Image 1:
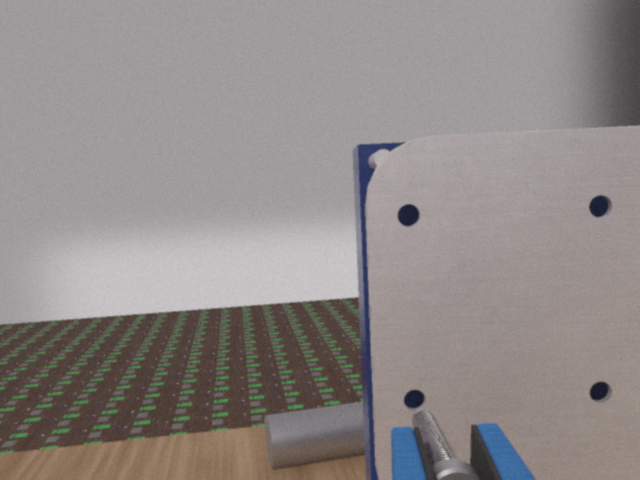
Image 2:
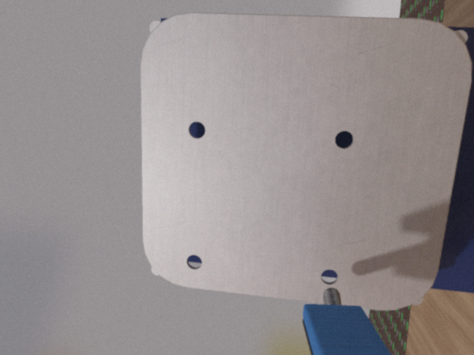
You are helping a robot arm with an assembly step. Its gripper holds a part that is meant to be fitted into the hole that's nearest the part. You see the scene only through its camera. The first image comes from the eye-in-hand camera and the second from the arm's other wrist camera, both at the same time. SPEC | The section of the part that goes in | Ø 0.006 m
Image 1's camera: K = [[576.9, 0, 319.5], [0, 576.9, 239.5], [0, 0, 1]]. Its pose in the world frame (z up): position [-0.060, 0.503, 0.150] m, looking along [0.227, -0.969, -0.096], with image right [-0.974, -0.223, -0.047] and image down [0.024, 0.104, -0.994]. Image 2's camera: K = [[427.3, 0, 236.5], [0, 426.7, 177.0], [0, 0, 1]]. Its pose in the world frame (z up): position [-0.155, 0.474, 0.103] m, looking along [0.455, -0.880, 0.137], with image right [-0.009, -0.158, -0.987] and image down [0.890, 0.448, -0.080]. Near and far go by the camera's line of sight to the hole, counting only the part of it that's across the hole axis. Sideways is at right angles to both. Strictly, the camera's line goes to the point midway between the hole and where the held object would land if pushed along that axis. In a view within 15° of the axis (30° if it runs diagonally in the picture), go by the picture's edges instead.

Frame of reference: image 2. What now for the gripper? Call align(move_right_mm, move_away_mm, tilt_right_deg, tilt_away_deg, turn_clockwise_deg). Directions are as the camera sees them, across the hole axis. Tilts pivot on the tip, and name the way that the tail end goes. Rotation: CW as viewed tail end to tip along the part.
align(0.0, 0.0, 0, 0, 0)
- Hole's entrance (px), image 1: (414, 400)
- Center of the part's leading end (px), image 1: (422, 418)
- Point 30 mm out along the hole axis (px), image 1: (435, 448)
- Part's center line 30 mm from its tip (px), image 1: (447, 476)
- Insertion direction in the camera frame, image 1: [0.00, -0.10, 1.00]
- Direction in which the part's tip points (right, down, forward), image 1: [0.00, -0.10, 1.00]
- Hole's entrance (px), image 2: (329, 277)
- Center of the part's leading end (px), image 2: (331, 294)
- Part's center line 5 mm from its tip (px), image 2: (332, 301)
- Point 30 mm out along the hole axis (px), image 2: (334, 321)
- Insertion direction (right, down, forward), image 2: [0.15, -0.24, 0.96]
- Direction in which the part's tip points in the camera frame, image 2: [0.15, -0.24, 0.96]
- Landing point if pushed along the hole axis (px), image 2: (329, 277)
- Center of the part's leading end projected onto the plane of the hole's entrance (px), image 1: (414, 400)

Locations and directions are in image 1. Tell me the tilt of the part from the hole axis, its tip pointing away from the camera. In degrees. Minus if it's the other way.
0

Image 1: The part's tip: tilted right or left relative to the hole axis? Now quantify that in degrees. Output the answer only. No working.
0°

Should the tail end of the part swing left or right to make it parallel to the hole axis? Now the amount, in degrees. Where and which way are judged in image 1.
0°
